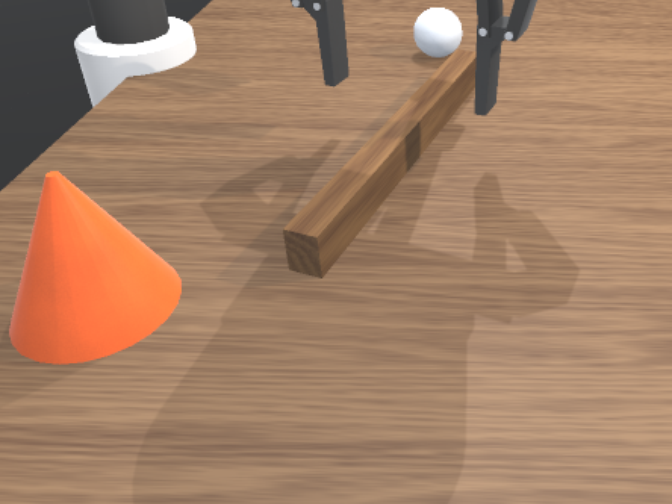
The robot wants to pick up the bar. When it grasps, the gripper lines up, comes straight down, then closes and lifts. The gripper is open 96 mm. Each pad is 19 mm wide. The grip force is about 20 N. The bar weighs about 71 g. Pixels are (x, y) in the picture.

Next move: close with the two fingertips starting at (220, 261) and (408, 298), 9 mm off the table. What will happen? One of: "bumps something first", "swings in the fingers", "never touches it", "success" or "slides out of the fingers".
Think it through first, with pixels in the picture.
Way in: clear.
Between the pads: nothing. They close 2 mm to the side of it.
Answer: never touches it
